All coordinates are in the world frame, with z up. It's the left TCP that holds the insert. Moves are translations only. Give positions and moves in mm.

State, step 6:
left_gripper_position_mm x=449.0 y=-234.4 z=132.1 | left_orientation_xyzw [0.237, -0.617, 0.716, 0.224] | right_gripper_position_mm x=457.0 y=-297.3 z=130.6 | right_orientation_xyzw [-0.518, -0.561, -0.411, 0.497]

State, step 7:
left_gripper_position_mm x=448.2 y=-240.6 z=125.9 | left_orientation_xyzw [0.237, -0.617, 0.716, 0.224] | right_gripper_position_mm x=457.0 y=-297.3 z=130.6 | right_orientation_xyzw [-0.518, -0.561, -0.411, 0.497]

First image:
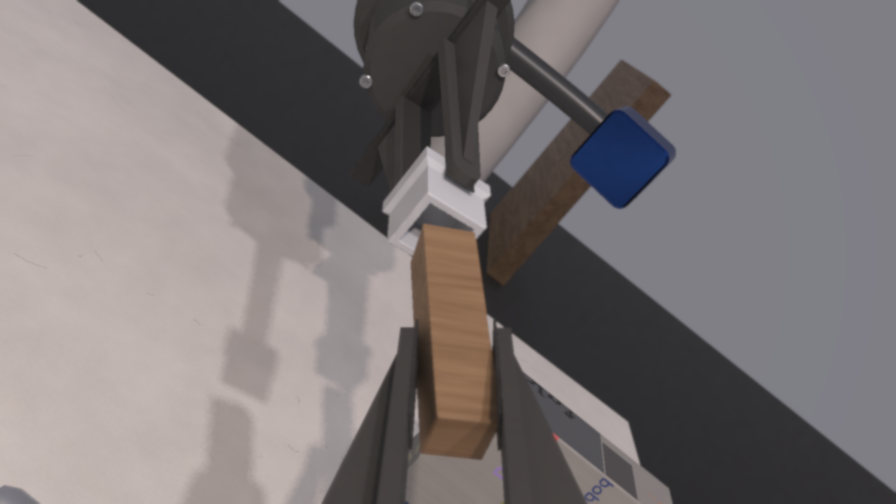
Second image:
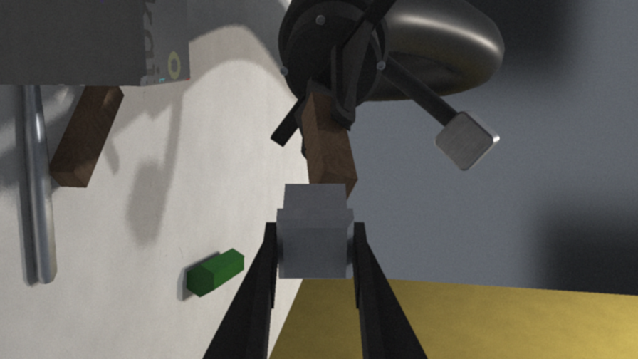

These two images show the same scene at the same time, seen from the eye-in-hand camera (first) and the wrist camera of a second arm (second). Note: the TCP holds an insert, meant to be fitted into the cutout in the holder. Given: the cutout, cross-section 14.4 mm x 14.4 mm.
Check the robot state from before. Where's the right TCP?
x=457.0 y=-297.3 z=130.6
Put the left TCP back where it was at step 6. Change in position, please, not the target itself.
x=0.8 y=6.2 z=6.2
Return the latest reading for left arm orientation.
[0.237, -0.617, 0.716, 0.224]
